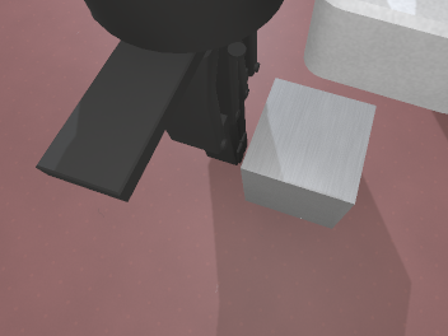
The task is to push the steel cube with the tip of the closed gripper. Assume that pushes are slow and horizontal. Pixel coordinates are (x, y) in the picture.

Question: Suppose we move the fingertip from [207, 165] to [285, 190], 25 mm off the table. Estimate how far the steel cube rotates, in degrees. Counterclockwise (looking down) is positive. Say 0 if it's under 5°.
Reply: 29
